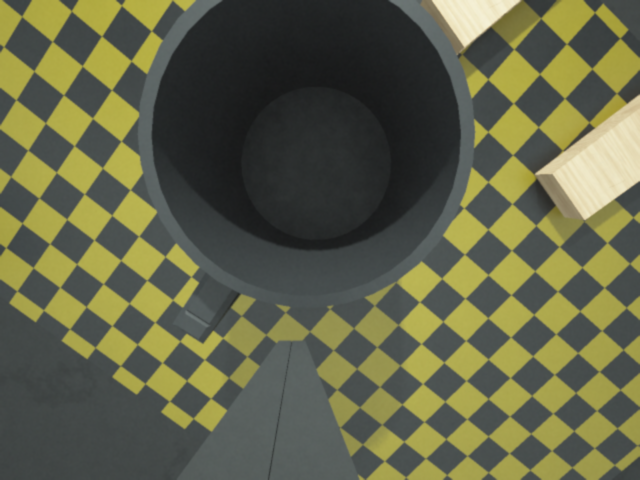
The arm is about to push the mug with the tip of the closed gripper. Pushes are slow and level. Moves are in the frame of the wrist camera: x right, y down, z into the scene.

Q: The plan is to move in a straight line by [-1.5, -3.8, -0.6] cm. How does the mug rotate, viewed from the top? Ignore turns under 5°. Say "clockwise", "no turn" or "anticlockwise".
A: clockwise
